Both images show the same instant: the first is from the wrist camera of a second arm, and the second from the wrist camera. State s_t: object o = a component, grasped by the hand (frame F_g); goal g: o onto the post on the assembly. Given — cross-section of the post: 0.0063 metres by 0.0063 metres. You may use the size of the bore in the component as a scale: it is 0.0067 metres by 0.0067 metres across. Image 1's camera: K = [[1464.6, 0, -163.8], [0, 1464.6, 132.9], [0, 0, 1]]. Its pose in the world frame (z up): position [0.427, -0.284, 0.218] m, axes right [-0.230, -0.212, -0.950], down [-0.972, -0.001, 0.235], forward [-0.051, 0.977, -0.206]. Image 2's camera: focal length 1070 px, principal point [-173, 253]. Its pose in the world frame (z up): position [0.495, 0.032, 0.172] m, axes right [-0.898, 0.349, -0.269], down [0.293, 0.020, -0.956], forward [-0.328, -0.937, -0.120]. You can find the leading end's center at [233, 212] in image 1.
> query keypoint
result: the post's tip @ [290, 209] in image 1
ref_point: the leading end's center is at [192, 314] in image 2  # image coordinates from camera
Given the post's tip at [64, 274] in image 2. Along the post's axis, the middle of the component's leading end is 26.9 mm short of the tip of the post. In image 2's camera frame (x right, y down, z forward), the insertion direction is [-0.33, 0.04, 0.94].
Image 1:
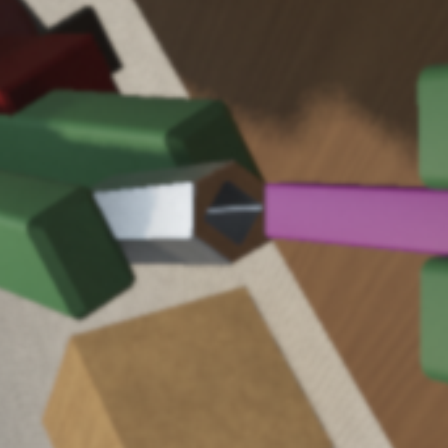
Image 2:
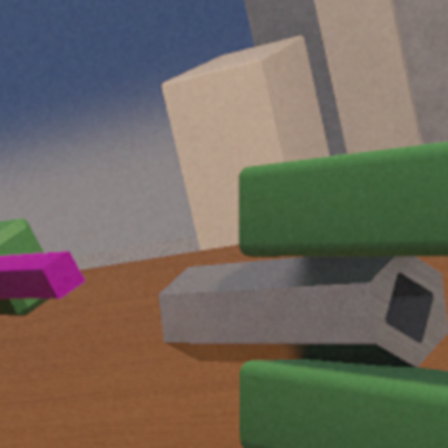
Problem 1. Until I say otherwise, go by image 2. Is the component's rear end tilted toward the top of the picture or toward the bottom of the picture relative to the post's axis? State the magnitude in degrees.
2° up
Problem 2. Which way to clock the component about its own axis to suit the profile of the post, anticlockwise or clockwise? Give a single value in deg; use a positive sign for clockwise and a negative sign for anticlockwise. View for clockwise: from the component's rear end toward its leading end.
34
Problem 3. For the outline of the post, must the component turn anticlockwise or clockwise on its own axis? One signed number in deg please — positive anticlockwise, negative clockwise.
-34
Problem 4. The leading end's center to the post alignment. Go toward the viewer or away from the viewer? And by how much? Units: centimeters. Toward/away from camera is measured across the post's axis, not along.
0.57 cm toward
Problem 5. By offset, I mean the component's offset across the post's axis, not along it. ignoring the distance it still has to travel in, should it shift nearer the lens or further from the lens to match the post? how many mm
nearer the lens, 5.7 mm
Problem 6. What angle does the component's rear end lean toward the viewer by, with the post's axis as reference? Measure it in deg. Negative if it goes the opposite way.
-4
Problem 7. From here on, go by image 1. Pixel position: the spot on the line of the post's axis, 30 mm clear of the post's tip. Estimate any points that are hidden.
[165, 201]
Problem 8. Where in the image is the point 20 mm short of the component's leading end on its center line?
[162, 216]
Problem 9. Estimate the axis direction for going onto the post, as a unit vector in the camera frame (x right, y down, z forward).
[0.27, -0.01, -0.96]
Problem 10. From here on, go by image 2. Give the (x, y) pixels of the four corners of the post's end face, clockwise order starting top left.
[42, 268], [69, 249], [85, 281], [59, 299]
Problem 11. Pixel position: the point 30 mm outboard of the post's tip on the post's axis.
[173, 271]
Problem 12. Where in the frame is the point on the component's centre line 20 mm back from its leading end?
[296, 311]
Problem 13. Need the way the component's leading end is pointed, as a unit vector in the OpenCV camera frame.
[-0.39, 0.07, 0.92]
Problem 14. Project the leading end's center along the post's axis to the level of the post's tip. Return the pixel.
[92, 311]
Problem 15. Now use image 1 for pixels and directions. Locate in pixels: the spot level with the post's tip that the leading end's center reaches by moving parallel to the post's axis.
[353, 221]
